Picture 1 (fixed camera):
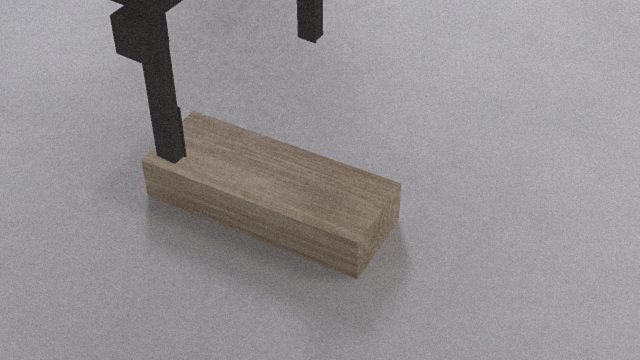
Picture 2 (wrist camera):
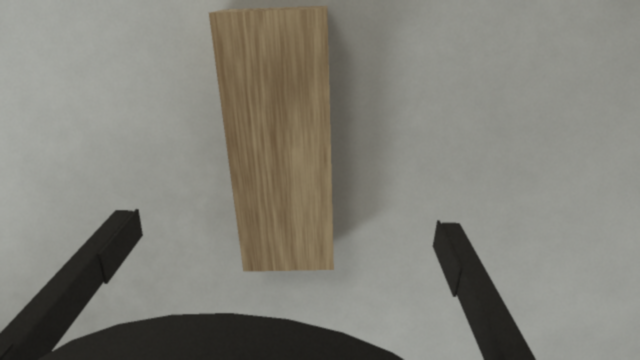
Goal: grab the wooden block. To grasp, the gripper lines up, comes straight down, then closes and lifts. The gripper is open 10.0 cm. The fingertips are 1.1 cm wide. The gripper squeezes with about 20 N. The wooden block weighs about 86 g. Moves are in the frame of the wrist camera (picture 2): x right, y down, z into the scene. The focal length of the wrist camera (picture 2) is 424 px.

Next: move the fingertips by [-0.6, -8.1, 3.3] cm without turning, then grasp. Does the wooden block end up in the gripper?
Yes.

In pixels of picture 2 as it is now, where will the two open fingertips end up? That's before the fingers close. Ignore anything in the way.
[161, 21] and [400, 30]
